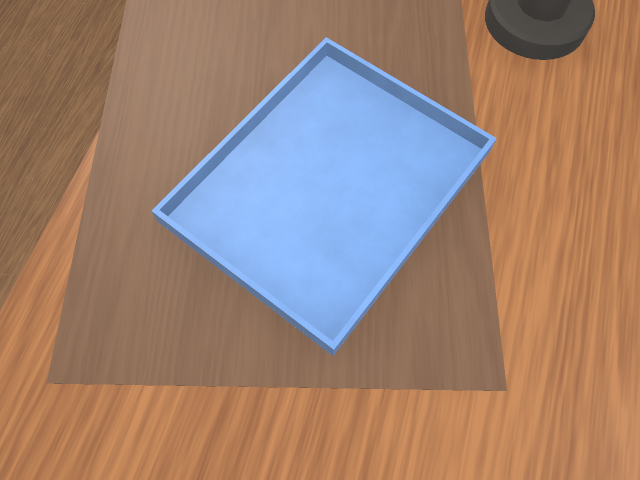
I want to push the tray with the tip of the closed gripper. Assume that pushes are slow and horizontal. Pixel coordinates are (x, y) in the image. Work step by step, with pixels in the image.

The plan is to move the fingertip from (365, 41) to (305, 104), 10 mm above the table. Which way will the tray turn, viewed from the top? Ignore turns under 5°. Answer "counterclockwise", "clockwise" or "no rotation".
Center of mass: (329, 183)
Looking along the push, its line passes 57 mm right of the center of mass.
Pushing on the right turns it counterclockwise.
Answer: counterclockwise
